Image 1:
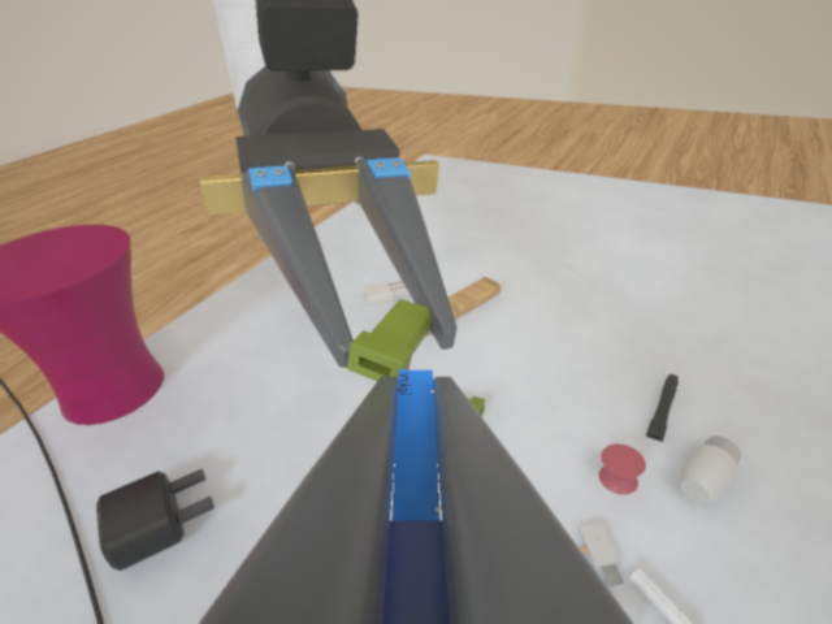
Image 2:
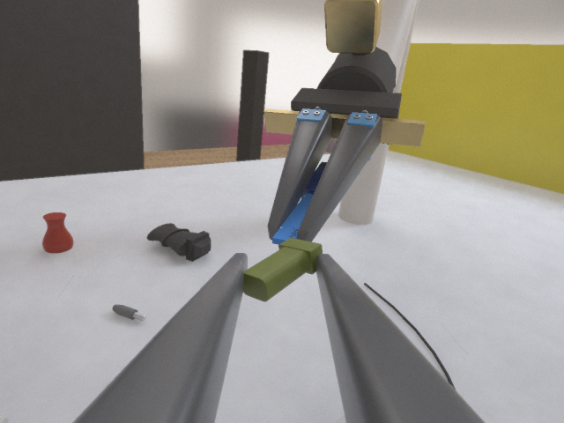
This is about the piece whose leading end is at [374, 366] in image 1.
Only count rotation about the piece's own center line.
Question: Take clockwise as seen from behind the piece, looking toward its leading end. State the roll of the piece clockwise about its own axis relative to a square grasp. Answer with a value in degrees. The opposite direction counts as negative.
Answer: -10
